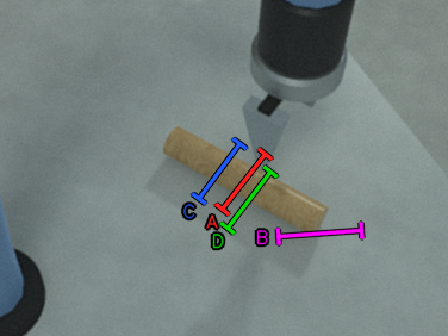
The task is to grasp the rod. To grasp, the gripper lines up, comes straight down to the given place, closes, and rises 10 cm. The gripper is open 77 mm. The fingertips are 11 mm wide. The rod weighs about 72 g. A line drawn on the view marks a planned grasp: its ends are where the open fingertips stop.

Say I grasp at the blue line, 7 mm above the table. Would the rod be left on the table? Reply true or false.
false
